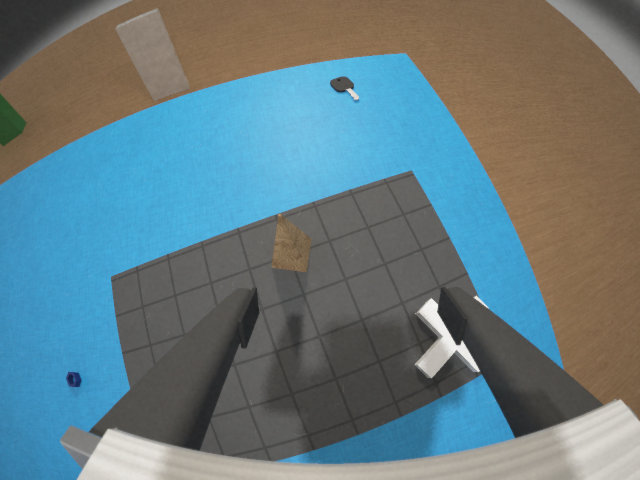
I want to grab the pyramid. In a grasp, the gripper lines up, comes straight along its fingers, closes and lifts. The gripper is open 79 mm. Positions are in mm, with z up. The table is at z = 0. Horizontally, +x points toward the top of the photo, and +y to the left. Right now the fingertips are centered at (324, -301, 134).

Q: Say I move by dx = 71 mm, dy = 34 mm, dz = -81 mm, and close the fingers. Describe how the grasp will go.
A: It's held firmly, and lifts cleanly.

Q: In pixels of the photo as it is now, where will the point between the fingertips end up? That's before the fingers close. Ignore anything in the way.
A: (294, 228)

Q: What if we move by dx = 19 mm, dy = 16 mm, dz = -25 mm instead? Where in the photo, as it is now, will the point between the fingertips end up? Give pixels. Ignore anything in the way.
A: (314, 274)

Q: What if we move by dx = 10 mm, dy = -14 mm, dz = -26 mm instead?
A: (373, 291)

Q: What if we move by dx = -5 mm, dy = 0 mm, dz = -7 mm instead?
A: (349, 316)
